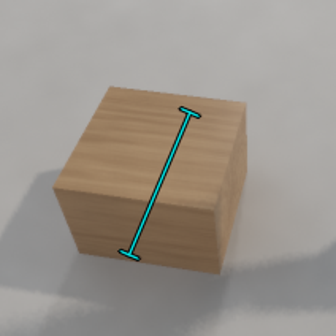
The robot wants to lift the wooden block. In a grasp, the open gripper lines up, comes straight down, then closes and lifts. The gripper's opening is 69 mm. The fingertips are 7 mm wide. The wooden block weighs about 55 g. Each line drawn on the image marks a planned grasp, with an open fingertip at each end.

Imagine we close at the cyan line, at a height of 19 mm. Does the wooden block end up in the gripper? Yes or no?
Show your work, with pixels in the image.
Open fingertips: (129, 254) and (189, 112)
Way in: clear.
The fingers overlap it by 16 mm from their tips.
Width at the pads: 49 mm
Once gripped, the pads press on it head-on.
Weight: about 55 g
Center of mass: (163, 177), 1 mm horizontally from the middle of where it's gripped
The pads can hold that.
Answer: Yes
